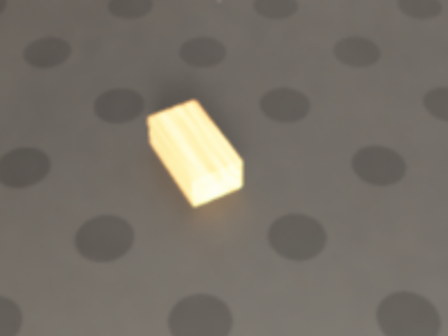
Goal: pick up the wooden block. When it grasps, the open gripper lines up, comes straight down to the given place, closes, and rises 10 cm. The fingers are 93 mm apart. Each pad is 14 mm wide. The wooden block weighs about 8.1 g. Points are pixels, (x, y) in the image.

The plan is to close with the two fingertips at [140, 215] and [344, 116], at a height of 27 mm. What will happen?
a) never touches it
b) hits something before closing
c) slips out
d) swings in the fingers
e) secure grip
a
